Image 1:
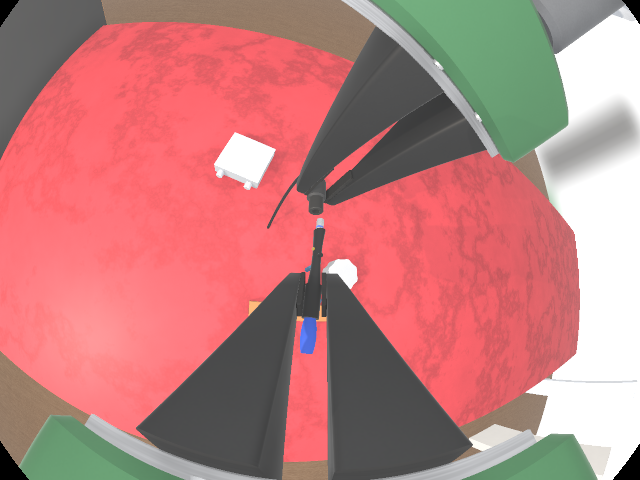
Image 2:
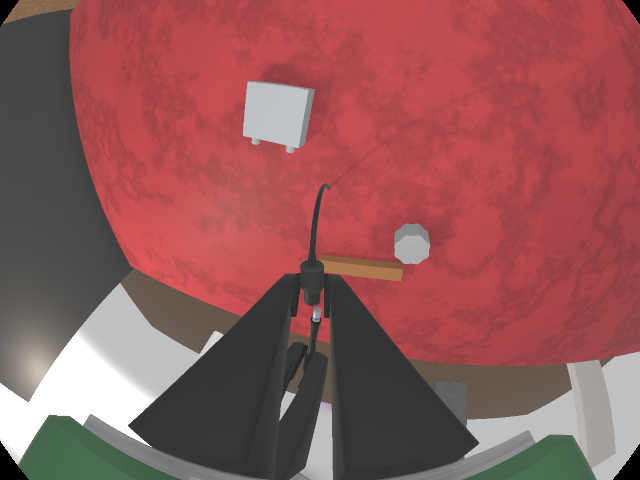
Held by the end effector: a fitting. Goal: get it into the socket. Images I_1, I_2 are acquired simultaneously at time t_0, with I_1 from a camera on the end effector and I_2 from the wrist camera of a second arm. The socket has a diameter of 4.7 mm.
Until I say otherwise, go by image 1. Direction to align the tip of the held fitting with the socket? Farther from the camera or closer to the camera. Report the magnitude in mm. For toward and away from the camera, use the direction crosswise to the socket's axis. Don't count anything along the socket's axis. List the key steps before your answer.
Image 1: tip at [320, 219], socket at [315, 211]
Image 2: tip at [317, 309], socket at [312, 301]
Let g be the gap along the axis, d the offset away from image 1's camera, and s the offset to the right in image 1
s ≈ 2.9 mm
In image 1 it looks 4.9 mm out along the axis: 0.84 g + 0.54 d - 0.01 s = 4.9
In image 2 it looks 4.7 mm out along the axis: 0.77 g - 0.51 d + 0.38 s = 4.7
Solving: g = 5.3 mm, d = 0.9 mm
Answer: Closer, 0.9 mm
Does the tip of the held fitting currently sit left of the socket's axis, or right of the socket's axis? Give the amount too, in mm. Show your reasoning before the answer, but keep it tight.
Tip at [320, 219], socket at [315, 211]
Gap along the axis ≈ 5.3 mm
Pushed straight in, it lands at [320, 212]
Its miss has a component of 4.8 px right
Scale that way ≈ 1.64 px/mm
Offset = 4.8 / 1.64 = 2.9 mm
Answer: Right, 2.9 mm
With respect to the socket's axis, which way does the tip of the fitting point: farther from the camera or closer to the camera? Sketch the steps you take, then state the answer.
If it were straight, the fitting would be seen about 59° from end-on
It's seen about 56° from end-on
Its tail end leans 59 - 56 = 3° closer to the camera, so its tip points farther from the camera
Answer: Farther
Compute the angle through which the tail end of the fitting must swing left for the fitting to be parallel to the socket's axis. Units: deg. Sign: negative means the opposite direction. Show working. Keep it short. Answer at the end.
Tip at [320, 219]
50 mm back along its center line: [311, 301]
If it were straight, that would be at [319, 303]
The difference has a component of 7.5 px left
At about 1.96 px/mm, that's 7.5 / 1.96 = 3.8 mm
Its tail end leans asin(3.8 / 50) = 4° that way, so its tip points right
Answer: -4
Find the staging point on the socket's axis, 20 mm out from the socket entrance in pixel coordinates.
[315, 241]
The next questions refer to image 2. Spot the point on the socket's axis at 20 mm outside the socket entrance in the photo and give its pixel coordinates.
[312, 326]
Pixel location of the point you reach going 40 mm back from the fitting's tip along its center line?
[311, 353]
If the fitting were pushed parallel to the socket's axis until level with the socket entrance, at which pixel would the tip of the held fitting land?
[317, 302]
